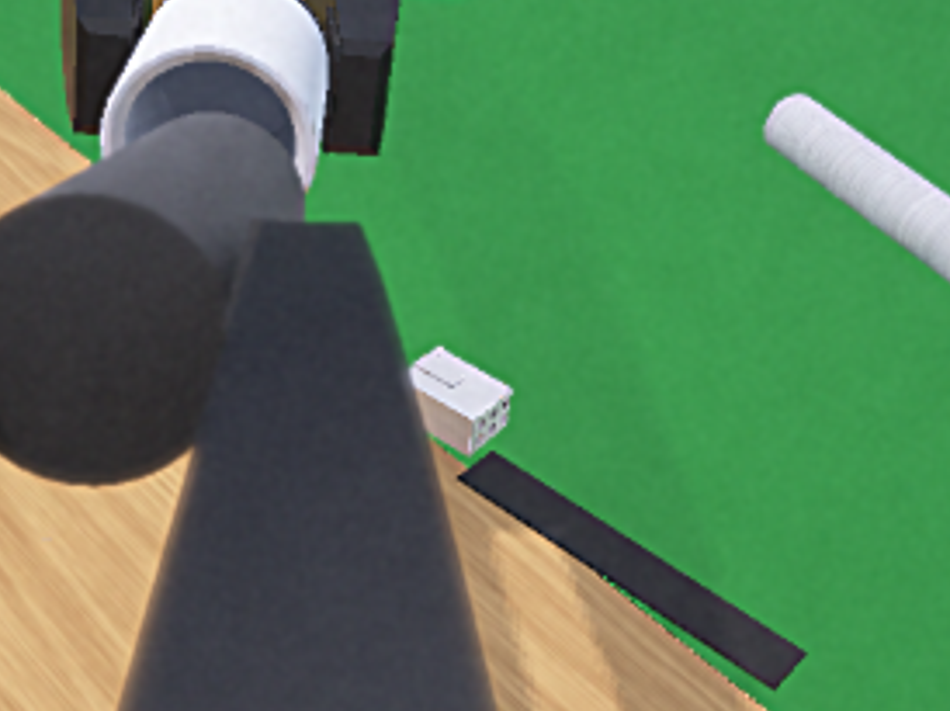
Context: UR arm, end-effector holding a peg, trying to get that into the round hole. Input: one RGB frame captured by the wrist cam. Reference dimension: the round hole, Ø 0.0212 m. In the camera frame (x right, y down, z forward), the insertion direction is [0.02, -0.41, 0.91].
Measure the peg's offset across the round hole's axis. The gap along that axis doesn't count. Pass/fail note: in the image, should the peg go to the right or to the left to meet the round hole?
To the left

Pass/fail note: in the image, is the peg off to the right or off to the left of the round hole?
Off to the right

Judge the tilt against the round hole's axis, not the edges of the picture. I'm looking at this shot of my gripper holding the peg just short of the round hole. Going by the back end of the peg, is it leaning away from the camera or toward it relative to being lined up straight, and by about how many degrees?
Toward the camera, 13°

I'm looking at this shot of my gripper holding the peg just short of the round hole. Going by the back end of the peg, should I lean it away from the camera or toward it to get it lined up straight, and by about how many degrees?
Away from the camera, 13°

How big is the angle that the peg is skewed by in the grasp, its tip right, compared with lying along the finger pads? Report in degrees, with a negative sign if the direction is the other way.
0

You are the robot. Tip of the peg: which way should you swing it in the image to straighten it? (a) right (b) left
b
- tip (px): (211, 206)
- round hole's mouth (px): (208, 147)
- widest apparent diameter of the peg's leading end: 189 px
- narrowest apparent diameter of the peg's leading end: 183 px
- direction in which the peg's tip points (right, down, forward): [0.04, -0.18, 0.98]
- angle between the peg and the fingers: 14 deg
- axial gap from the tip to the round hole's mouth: 17 mm
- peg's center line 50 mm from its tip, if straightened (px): (143, 440)
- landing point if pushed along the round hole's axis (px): (227, 151)
